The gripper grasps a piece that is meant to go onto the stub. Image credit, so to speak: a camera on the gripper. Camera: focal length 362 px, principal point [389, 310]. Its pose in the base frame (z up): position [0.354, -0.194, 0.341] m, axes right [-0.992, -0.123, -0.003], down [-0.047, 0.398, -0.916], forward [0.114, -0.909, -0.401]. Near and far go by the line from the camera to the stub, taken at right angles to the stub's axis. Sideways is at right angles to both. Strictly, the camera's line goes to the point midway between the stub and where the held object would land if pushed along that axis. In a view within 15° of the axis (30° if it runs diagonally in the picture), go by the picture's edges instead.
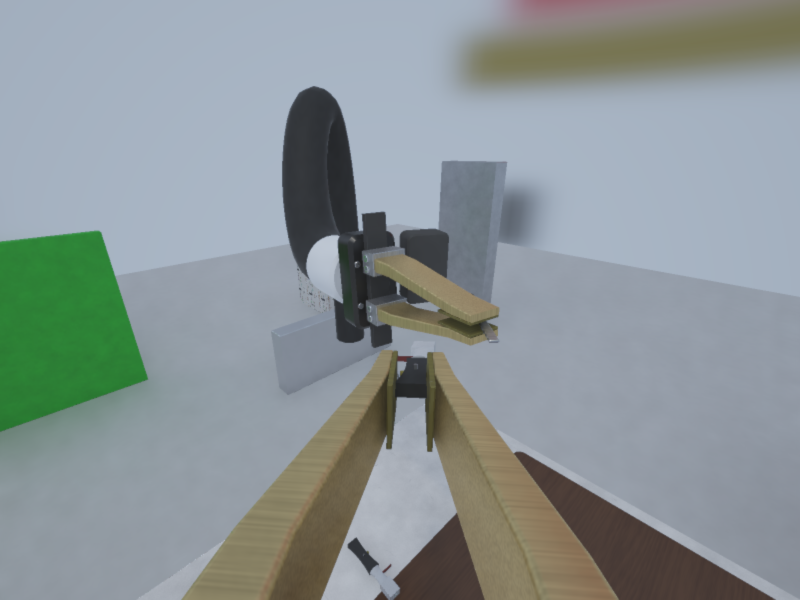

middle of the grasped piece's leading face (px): [424, 348]
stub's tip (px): [494, 341]
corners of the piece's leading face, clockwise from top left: [413, 341], [435, 341], [435, 355], [414, 355]
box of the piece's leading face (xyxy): [413, 341, 435, 355]
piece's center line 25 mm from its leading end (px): [420, 361]
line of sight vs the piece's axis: 14°
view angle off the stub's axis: 29°
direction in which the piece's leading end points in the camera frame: [0.17, -0.13, 0.98]
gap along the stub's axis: 4 mm
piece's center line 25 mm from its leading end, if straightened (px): [429, 374]
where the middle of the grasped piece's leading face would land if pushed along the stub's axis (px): [424, 344]
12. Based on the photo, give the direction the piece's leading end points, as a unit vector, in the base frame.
[-0.05, -0.96, -0.28]
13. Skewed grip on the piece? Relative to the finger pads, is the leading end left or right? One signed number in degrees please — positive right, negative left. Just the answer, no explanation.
6
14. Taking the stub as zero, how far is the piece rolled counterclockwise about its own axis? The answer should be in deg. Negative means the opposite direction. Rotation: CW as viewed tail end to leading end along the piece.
0
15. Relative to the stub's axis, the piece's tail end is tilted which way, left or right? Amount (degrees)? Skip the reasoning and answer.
4° left
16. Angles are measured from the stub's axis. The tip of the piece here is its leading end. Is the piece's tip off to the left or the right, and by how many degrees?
The right, 4°
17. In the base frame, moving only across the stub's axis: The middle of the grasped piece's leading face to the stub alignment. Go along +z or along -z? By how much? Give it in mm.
2 mm +z
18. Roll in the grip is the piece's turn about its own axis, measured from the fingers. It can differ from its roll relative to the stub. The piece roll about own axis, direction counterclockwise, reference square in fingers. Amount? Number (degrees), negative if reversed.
3
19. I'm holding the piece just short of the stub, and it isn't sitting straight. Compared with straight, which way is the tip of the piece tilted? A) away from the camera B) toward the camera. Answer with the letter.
A
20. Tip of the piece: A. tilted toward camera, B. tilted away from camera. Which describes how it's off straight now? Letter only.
B
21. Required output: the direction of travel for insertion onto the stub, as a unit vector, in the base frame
[0.10, -0.99, -0.07]
